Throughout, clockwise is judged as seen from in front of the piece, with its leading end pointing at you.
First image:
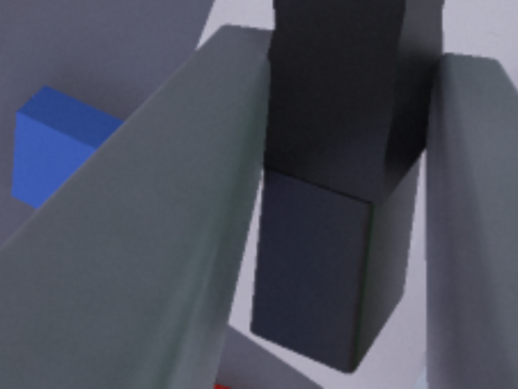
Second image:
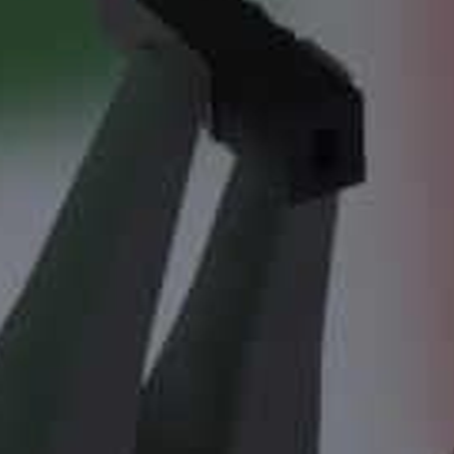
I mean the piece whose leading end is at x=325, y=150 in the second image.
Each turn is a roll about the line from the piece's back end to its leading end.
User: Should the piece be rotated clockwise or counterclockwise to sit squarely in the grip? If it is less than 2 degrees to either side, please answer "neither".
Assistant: Clockwise
